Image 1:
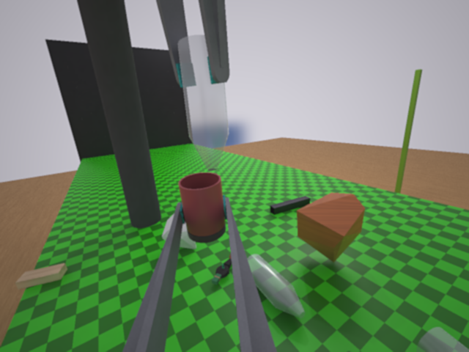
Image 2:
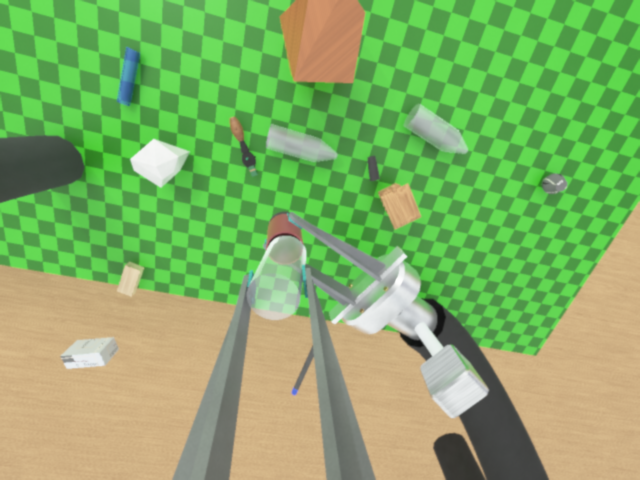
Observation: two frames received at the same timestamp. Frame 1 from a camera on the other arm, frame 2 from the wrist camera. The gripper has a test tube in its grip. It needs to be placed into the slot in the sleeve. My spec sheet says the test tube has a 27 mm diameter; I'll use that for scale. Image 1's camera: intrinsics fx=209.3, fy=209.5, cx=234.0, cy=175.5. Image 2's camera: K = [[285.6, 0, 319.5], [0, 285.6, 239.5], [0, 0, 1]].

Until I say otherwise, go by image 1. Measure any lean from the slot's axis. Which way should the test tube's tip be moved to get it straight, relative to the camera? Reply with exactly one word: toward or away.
away

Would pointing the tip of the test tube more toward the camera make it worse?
Yes

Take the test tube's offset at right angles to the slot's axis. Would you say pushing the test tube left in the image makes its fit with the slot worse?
No

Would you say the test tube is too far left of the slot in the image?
No

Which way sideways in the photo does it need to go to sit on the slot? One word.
left

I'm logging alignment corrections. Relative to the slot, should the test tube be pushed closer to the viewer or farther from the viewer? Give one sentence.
It should be pushed closer to the viewer.

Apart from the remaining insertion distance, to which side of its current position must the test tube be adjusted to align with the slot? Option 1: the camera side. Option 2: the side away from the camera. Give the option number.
1

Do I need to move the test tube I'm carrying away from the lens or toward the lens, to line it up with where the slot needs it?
I need to move it toward the lens.
